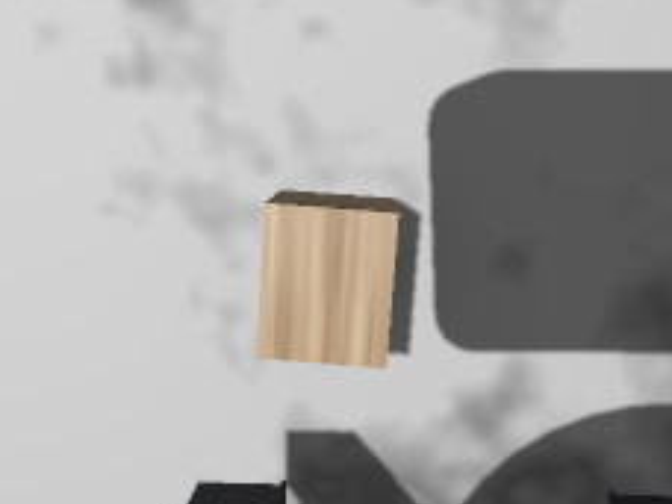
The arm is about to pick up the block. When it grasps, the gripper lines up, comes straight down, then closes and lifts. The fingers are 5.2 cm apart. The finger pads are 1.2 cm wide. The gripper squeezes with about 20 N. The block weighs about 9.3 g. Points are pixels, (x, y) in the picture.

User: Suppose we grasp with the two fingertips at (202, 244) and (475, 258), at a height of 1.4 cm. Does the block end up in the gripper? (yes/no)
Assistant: yes
